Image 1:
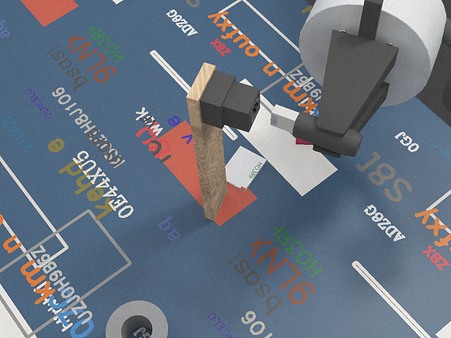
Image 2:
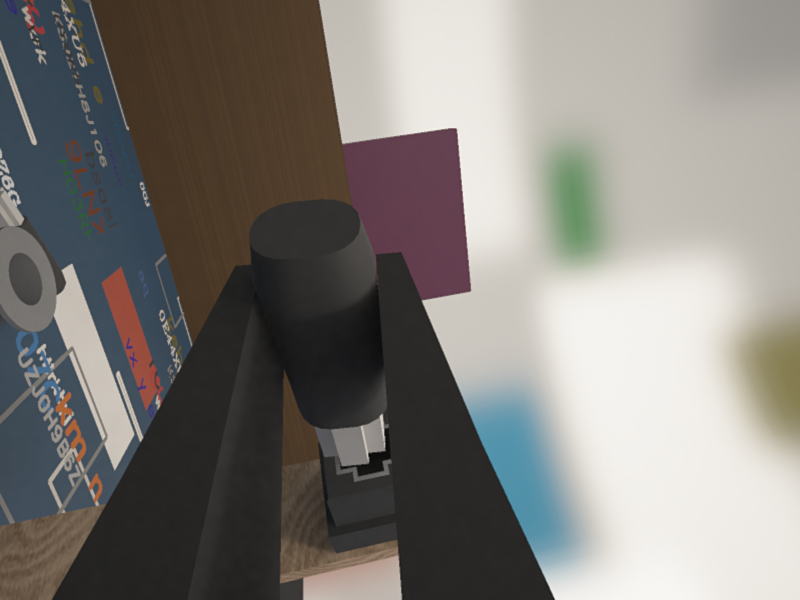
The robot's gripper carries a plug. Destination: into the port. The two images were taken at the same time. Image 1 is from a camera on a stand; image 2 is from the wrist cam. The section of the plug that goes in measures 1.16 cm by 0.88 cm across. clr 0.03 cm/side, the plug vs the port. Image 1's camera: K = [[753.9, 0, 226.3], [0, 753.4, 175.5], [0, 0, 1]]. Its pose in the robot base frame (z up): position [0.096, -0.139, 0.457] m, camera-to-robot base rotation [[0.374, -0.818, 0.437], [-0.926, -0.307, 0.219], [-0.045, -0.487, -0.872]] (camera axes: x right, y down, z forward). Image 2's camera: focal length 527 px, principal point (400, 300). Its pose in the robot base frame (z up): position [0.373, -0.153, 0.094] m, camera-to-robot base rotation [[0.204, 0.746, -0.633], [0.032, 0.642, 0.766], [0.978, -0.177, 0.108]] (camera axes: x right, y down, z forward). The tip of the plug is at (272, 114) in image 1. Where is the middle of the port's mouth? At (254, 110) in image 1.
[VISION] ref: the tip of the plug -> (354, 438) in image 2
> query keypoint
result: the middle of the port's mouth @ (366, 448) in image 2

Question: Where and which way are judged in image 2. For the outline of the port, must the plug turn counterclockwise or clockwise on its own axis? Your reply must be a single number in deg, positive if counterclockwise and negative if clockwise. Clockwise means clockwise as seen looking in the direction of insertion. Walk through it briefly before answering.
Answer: Across its leading end, its midline runs from (325, 441) to (384, 435)
Matched to the port, that would run from (325, 445) to (383, 432)
So it's rolled about 7° clockwise
So: 7
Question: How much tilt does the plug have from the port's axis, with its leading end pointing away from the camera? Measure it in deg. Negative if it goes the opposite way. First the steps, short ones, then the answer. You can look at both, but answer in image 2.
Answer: If it were straight, the plug would be seen about 26° from end-on
It's seen about 29° from end-on
Its tail end leans 29 - 26 = 3° away from the camera, so its leading end points toward the camera
So: -3
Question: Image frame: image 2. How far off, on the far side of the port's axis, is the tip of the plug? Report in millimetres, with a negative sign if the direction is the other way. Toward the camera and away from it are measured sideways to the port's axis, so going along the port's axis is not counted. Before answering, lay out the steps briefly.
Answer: Image 2: leading end at (354, 438), port at (366, 448)
Image 1: leading end at (272, 114), port at (254, 110)
Let g be the gap along the axis, d the offset away from image 2's camera, and s the offset to the right in image 2
s ≈ -2.0 mm
In image 2 it looks 2.2 mm out along the axis: 0.42 g + 0.91 d + 0.02 s = 2.2
In image 1 it looks 10.8 mm out along the axis: 0.98 g - 0.11 d - 0.18 s = 10.8
Solving: g = 10.4 mm, d = -2.3 mm
So: -2.3
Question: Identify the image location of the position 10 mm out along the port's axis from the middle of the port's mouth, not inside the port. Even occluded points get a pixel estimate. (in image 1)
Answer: (270, 115)
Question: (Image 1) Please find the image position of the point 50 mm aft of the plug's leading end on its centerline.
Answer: (354, 144)
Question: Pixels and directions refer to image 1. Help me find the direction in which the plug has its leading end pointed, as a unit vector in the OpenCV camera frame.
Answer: [-0.90, -0.36, 0.24]
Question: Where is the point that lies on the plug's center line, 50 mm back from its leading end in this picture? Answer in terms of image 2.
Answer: (309, 244)
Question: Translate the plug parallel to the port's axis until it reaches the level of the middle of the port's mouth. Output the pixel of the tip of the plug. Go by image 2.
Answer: (359, 460)
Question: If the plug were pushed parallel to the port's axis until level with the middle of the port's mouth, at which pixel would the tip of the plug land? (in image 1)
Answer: (256, 109)
